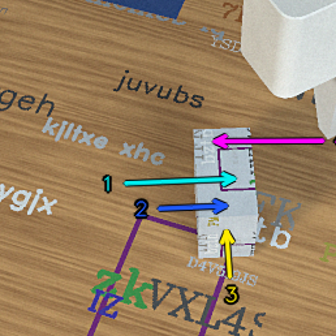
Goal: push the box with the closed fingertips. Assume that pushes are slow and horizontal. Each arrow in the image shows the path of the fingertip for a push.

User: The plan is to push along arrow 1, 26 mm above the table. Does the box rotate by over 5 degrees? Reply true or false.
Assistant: true
